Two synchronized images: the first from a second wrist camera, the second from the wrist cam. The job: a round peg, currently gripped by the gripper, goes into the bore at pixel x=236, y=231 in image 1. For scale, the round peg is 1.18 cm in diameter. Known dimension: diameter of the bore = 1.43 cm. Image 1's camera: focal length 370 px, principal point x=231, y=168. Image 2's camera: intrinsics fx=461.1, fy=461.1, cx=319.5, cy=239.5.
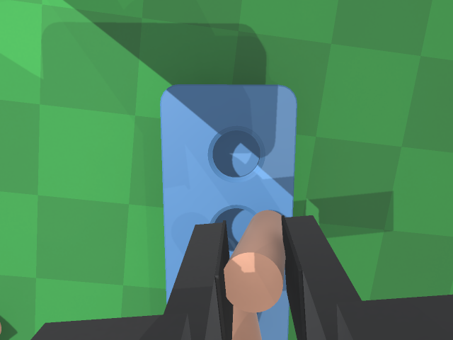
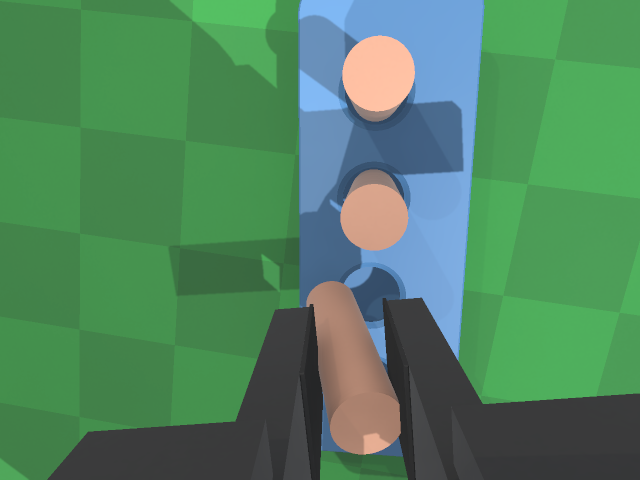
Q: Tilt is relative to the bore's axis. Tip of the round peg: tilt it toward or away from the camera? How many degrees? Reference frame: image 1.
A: Toward, 10.0°

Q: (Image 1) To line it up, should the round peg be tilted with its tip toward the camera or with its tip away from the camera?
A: Tilt it 10.0° with its tip toward the camera.

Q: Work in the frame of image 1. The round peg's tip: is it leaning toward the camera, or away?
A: away

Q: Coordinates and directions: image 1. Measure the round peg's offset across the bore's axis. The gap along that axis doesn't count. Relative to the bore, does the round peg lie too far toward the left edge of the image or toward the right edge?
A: It lies too far toward the right edge.

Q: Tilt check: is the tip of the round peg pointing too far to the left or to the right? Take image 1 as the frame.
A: right

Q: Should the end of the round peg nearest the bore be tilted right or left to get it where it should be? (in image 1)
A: left
